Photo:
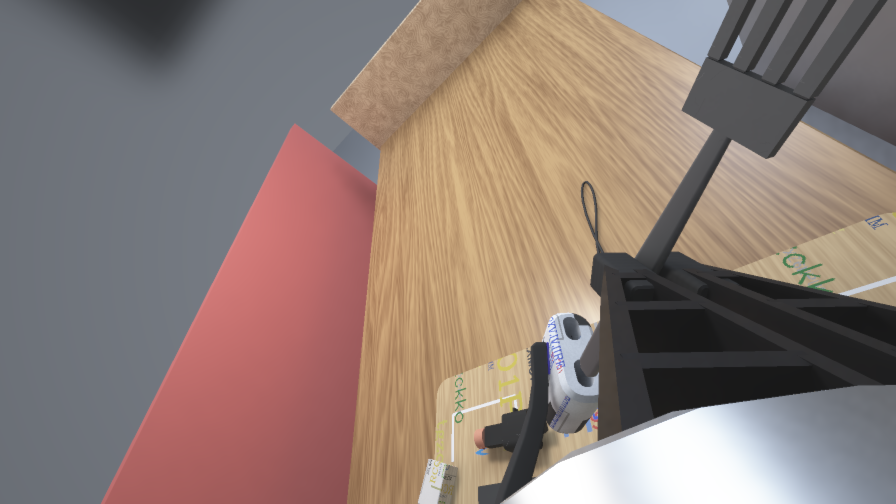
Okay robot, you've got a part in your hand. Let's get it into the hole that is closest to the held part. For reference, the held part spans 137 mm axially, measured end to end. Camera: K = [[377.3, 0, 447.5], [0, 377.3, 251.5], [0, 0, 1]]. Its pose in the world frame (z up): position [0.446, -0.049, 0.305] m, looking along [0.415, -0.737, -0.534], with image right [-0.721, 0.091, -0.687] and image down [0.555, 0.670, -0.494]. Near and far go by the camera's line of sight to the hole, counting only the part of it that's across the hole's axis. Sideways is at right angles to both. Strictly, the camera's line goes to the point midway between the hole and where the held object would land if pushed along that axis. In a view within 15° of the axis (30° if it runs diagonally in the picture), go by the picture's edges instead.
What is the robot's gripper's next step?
Roll the part 22° clockwise, as seen from its tail end. Move the part 7.2 mm farther from the camera. Then guide it straight in.
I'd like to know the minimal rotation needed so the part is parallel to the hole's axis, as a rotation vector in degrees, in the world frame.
[0, 0, 0]
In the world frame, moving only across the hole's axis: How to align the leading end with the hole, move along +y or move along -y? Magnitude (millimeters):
-y, 5.4 mm
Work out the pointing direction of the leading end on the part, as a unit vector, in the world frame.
[0.67, -0.09, -0.73]
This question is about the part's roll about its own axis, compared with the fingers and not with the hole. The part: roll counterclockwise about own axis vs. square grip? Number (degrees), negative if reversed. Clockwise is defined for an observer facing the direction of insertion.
22
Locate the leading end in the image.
(585,371)
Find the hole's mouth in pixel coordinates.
(583,372)
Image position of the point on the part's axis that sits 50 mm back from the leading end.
(631,291)
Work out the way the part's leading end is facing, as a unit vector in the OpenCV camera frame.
[0.01, 0.68, 0.74]
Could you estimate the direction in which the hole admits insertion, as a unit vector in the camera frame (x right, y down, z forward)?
[0.01, 0.68, 0.74]
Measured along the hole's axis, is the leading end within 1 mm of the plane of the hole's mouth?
no
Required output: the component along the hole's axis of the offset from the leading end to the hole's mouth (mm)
14.1 mm
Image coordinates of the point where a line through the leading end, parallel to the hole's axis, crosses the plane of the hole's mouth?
(576,386)
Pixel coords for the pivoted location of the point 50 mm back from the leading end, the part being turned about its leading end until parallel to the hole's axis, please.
(631,291)
